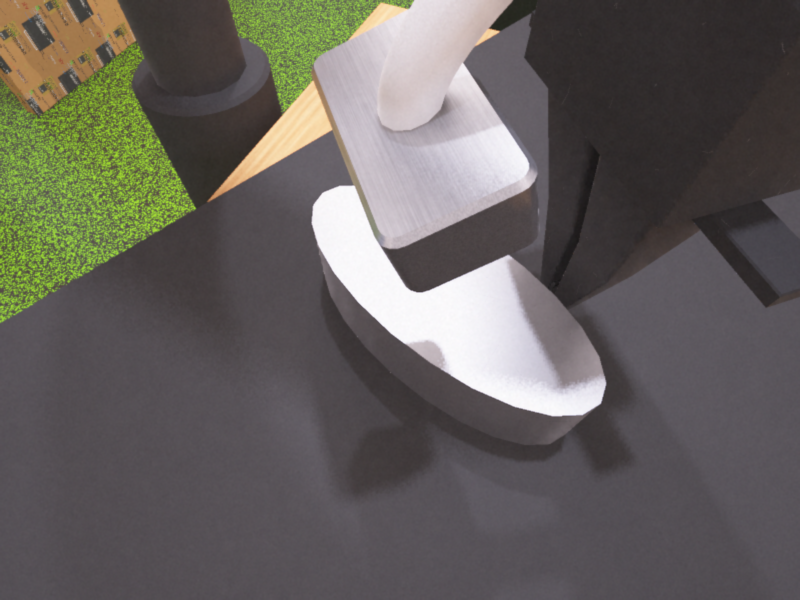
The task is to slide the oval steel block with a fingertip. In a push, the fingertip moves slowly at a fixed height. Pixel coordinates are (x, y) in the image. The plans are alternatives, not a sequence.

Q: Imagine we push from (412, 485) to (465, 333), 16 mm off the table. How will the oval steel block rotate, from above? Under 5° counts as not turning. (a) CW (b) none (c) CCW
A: c

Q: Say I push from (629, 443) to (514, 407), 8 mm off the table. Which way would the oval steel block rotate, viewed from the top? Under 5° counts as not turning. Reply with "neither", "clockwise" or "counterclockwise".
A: clockwise

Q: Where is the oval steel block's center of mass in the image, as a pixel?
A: (439, 309)

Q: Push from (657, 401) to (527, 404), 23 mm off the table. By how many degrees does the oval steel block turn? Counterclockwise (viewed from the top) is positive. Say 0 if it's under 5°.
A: -13

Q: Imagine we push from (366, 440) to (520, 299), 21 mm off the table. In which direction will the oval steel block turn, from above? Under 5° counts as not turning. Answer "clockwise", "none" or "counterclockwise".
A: counterclockwise

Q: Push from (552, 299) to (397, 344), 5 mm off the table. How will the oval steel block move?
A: It slides, and turns clockwise by about 25° (seen from above).

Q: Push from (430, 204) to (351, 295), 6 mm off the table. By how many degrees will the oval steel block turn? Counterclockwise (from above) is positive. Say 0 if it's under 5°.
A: 37

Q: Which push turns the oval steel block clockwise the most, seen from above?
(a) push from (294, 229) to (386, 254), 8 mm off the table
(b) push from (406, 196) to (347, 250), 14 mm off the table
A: (a)
